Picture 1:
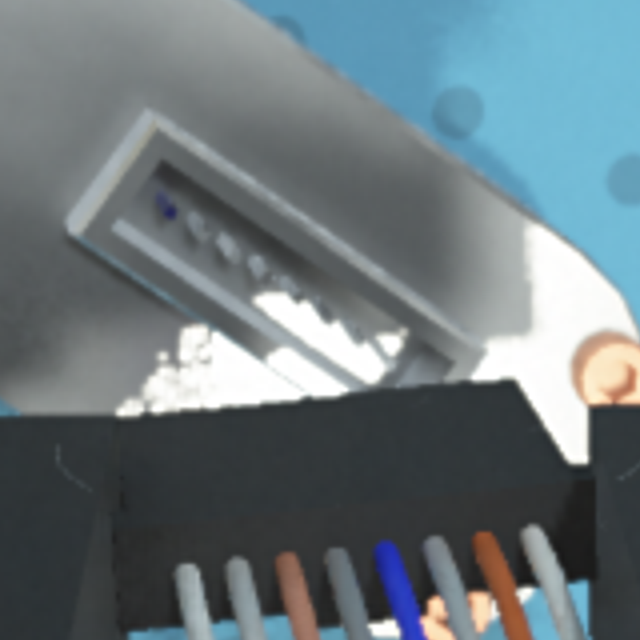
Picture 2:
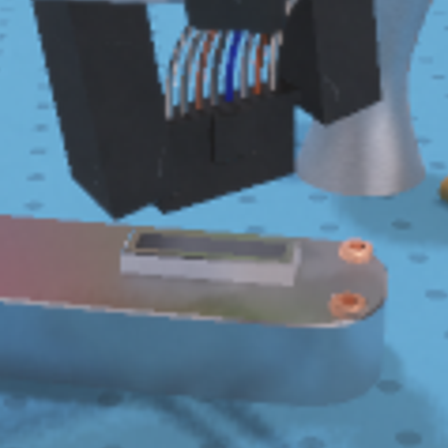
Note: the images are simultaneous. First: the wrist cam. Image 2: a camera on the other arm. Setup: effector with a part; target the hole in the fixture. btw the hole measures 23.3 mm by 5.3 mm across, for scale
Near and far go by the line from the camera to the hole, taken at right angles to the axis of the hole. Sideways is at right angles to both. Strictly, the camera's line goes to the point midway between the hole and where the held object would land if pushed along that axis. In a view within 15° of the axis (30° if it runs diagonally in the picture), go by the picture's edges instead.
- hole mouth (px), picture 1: [286, 297]
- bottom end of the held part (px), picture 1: [318, 434]
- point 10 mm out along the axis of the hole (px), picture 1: [320, 348]
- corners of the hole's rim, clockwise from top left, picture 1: [162, 158], [456, 363], [407, 431], [111, 229]
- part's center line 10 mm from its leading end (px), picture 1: [347, 516]
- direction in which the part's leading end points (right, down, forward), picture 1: [-0.11, -0.14, 0.98]
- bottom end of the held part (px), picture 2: [222, 188]
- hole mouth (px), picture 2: [211, 245]
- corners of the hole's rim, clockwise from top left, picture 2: [141, 232], [287, 243], [283, 258], [134, 247]
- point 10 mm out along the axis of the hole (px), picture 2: [211, 186]
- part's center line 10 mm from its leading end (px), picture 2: [221, 128]
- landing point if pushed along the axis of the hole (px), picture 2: [221, 257]
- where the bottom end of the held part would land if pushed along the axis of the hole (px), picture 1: [279, 367]
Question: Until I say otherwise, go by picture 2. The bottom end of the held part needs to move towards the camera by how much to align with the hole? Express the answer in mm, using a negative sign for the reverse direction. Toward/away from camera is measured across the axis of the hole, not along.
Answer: -4.2
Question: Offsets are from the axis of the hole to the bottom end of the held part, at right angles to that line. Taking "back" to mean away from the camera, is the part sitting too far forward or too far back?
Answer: too far forward
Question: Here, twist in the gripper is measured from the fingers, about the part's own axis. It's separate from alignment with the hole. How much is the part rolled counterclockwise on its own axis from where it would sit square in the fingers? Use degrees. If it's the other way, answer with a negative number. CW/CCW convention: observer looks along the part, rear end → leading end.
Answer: 1
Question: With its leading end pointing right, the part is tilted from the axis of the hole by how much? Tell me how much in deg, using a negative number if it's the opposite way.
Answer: 1
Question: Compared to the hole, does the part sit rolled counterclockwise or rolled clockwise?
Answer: counterclockwise
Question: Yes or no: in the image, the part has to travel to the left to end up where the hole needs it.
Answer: Yes
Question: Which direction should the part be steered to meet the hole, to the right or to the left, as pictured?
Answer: It should be steered to the left.
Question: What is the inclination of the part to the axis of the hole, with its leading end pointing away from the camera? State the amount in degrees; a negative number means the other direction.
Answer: 5
